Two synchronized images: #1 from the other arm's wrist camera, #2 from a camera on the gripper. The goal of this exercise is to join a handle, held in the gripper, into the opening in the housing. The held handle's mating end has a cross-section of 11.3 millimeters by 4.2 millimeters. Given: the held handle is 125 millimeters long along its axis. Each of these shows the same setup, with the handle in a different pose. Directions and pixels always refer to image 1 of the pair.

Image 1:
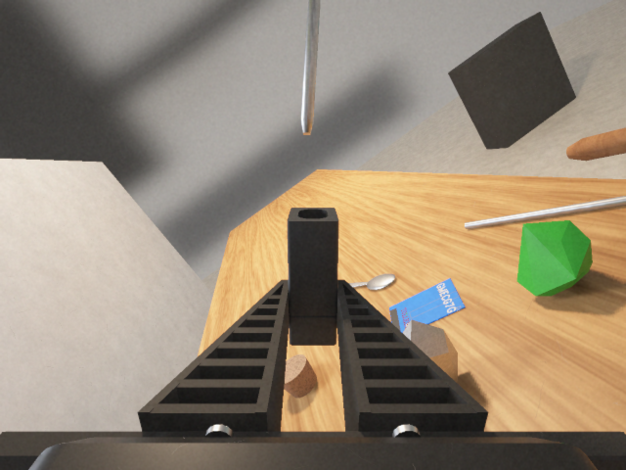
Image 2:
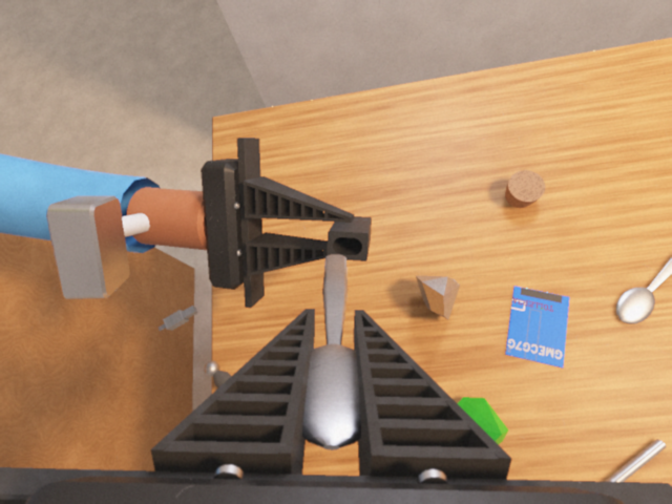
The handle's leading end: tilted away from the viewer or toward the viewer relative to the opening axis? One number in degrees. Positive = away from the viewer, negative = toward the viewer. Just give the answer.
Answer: -7
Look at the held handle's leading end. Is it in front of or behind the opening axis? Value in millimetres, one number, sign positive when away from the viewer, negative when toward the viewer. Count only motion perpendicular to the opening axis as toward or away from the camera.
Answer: -3.5
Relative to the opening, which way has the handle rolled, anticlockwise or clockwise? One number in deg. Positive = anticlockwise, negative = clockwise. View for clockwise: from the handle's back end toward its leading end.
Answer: 0
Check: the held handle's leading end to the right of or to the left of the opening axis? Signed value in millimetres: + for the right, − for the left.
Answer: -2.2
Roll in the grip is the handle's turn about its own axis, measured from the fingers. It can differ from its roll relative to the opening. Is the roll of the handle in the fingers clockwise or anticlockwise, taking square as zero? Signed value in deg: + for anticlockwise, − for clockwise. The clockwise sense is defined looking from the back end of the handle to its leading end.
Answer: 0

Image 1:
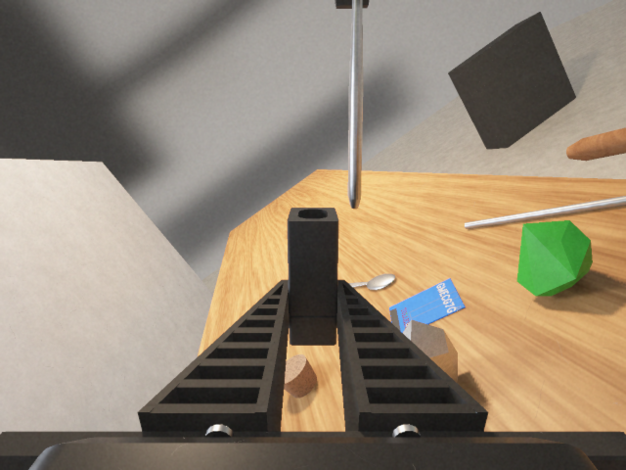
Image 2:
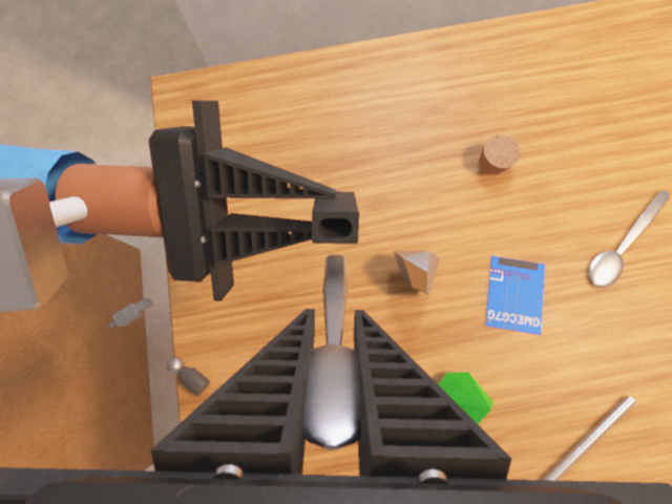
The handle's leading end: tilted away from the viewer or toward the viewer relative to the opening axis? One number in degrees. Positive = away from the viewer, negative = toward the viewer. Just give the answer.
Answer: 1
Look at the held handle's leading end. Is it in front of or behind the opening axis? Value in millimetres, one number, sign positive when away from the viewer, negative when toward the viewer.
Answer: 1.6
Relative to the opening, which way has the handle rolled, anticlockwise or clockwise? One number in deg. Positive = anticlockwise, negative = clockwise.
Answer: 0
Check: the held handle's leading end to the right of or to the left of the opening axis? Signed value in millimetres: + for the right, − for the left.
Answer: 15.5
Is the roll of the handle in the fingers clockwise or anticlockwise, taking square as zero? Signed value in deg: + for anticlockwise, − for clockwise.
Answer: 0

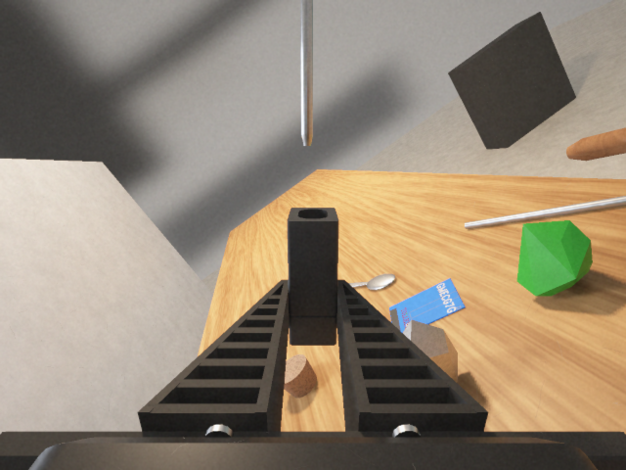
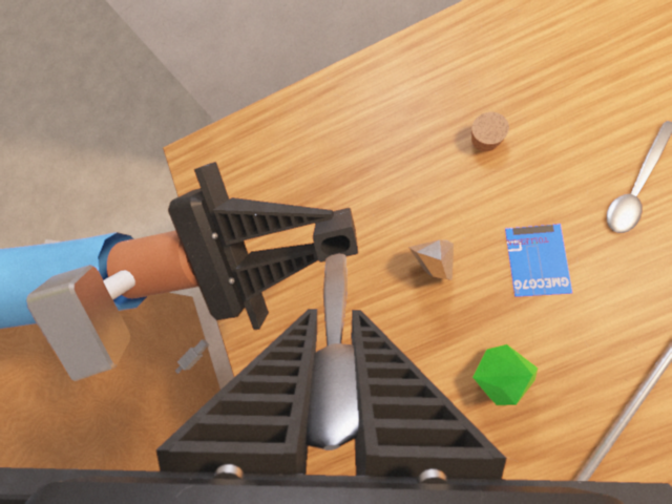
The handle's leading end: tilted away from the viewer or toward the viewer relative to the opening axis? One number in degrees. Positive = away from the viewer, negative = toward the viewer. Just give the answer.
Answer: 0
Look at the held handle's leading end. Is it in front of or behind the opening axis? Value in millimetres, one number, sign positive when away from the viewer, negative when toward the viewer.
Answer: 1.1
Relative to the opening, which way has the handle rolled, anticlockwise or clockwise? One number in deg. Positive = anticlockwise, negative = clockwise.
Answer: 0
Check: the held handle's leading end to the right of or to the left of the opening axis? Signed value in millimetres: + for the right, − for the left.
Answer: -2.0
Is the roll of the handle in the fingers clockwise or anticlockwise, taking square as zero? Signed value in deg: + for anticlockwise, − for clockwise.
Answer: 15

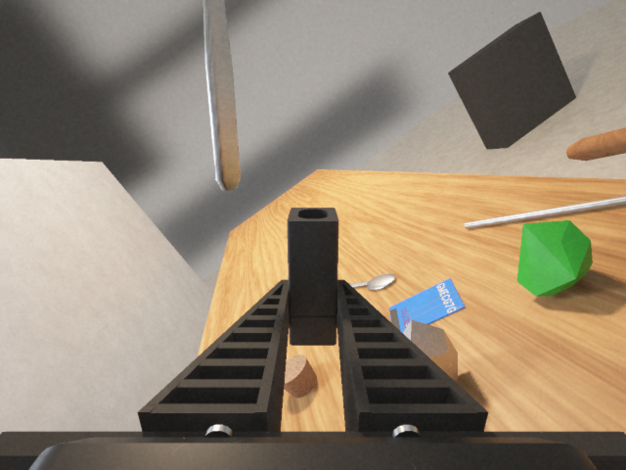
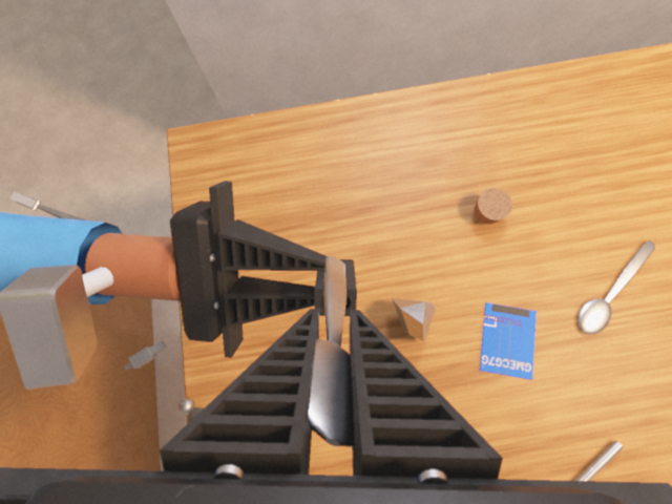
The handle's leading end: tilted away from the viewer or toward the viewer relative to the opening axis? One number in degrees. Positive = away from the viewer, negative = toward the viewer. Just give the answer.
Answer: 0
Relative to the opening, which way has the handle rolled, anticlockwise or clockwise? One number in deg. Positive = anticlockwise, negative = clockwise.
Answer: -29
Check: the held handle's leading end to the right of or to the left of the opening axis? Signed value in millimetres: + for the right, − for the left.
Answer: -30.8
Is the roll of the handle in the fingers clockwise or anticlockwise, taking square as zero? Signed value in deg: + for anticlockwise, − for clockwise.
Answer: -29
